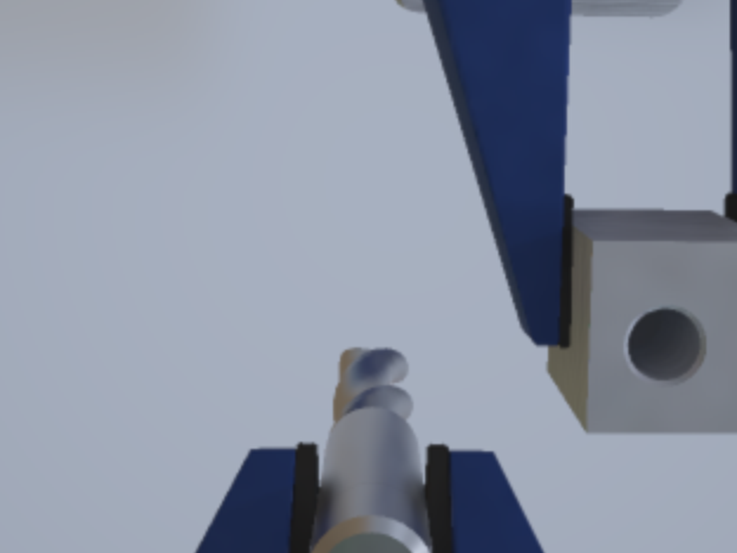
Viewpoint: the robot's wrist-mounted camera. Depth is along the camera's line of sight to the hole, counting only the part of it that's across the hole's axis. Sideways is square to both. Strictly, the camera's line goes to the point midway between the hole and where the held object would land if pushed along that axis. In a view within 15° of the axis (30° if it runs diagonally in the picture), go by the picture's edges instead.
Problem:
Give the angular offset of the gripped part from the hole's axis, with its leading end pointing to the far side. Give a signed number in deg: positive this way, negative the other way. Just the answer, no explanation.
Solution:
+4.1

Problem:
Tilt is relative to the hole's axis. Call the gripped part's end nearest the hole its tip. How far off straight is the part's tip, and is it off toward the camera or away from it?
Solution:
4.1°, away from the camera
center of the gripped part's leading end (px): x=373, y=365
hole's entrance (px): x=665, y=345
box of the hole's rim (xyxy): [629, 310, 701, 381]
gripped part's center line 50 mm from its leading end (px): x=371, y=498
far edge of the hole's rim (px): x=682, y=376
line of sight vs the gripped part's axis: 10.6°
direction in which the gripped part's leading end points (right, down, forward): [-0.01, -0.04, 1.00]
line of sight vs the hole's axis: 19.4°
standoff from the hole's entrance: 1 mm
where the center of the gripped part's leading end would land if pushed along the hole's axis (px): x=373, y=362
